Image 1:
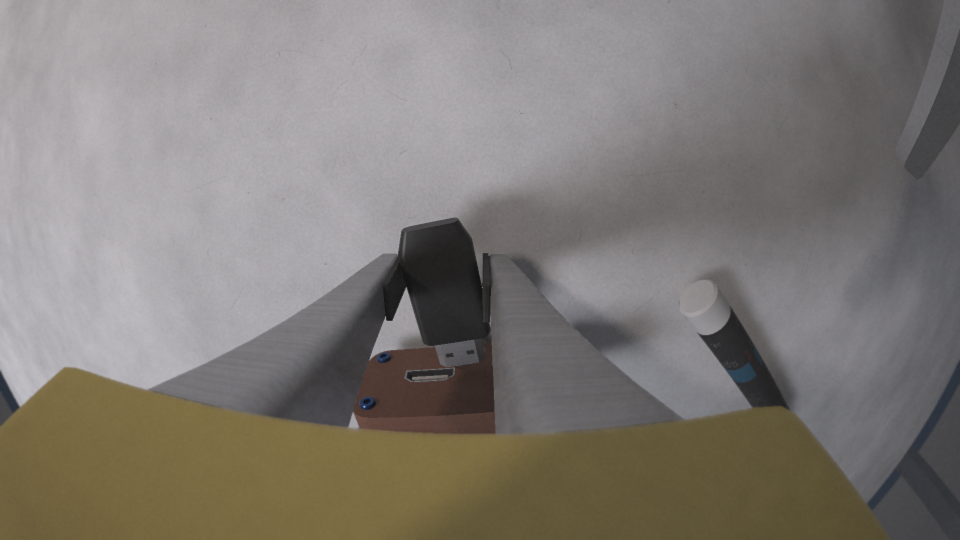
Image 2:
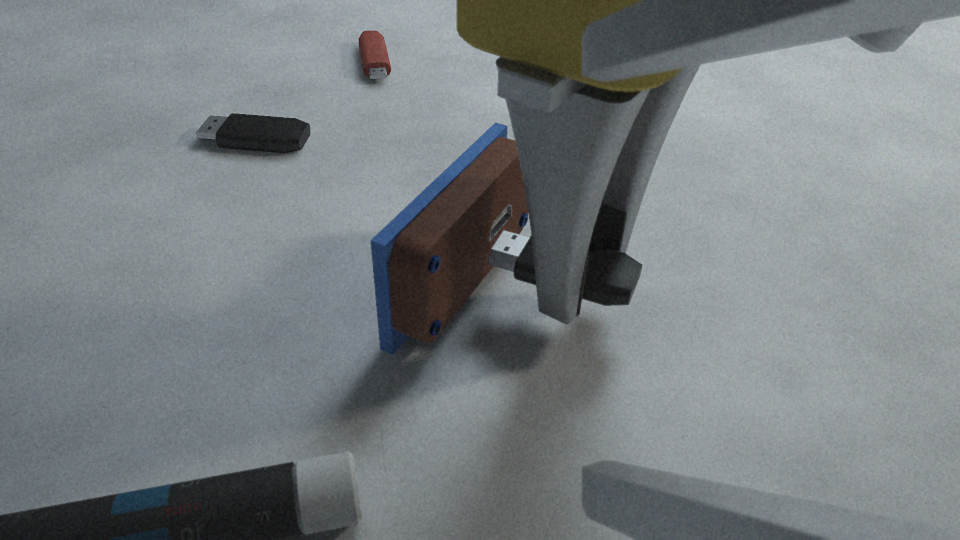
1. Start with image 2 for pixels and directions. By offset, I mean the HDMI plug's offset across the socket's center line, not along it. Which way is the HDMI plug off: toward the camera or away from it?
Toward the camera, 8 mm.
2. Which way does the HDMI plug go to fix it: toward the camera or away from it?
Away from the camera, 8 mm.
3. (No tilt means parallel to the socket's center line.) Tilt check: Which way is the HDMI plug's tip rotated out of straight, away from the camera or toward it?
The tip is rotated 4° toward the camera.
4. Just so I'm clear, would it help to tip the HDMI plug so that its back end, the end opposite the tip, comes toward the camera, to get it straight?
Yes
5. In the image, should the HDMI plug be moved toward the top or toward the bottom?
Top
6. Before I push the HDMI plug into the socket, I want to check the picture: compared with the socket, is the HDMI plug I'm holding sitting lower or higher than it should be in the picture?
lower
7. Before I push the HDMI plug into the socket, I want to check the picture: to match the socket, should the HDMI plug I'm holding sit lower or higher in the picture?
higher
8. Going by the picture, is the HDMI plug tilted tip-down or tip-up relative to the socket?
tip-down
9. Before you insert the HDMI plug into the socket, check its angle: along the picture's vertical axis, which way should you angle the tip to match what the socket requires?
Up
